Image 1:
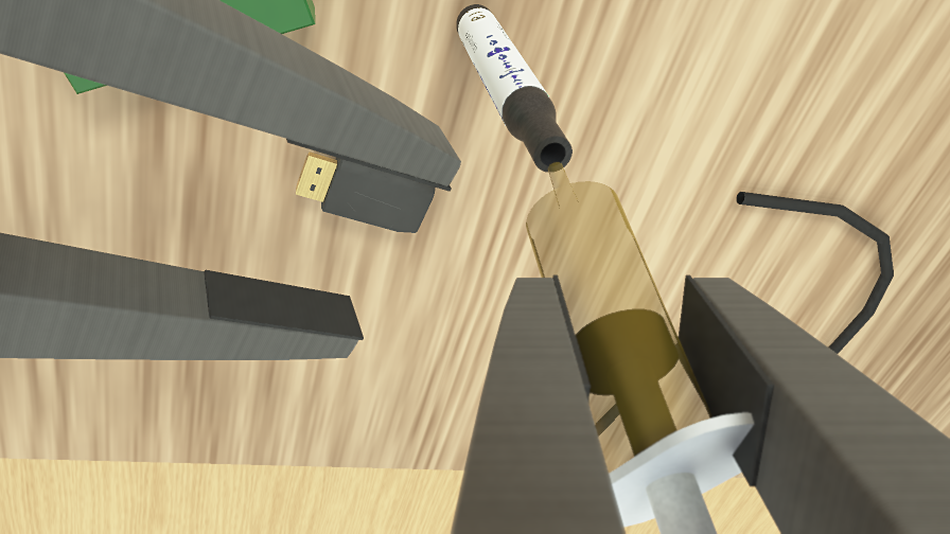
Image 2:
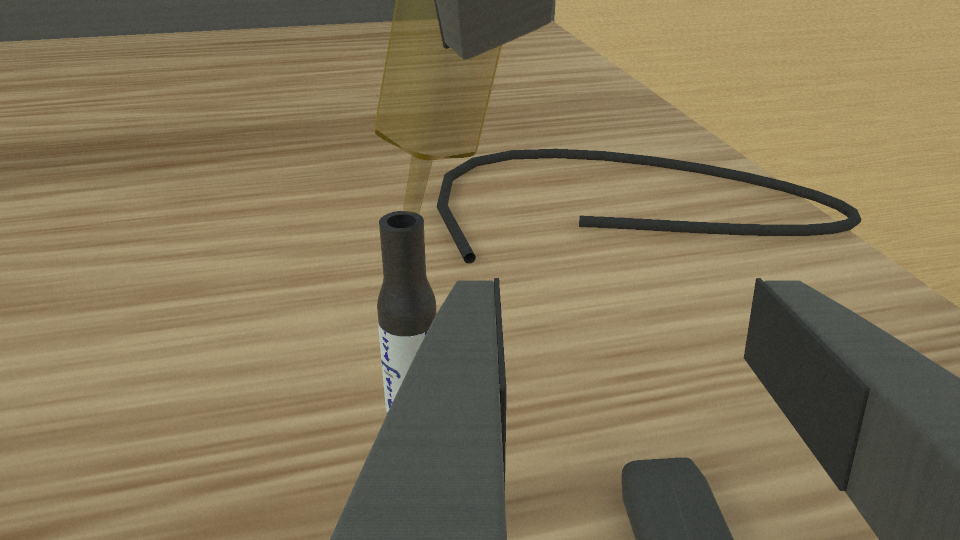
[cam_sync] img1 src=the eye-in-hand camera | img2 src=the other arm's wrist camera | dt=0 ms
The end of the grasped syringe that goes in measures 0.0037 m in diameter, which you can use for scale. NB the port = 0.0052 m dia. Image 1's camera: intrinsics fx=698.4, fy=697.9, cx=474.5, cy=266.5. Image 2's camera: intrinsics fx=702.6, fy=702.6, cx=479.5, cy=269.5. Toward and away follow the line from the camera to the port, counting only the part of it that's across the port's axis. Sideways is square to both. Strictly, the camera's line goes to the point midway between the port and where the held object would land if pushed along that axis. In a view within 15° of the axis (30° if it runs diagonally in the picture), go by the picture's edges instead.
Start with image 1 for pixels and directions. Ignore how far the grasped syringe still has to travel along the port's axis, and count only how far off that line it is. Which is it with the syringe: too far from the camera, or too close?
Too far from the camera, 1.9 mm.
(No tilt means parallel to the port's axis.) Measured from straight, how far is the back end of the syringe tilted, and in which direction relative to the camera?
13°, away from the camera
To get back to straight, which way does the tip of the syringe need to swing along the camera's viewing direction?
Away from the camera
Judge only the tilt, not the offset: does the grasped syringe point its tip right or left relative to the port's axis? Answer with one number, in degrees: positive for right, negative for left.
7
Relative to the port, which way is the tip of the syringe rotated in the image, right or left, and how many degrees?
Right, 7 degrees
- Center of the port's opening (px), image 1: (553, 154)
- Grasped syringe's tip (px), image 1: (555, 167)
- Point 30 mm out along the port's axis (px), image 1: (603, 239)
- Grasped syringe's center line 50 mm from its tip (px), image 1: (637, 393)
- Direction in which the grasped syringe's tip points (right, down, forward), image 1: [-0.18, -0.77, 0.61]
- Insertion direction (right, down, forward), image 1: [-0.18, -0.59, 0.79]
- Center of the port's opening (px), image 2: (401, 221)
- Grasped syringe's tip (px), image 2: (411, 210)
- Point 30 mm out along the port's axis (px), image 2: (390, 47)
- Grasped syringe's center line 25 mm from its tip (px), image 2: (440, 68)
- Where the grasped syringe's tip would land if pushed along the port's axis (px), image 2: (411, 218)
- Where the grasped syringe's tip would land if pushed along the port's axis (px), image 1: (553, 164)
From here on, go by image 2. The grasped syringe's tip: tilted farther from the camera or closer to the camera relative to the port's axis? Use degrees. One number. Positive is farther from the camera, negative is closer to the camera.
-6
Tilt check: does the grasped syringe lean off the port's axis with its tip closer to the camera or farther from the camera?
Closer
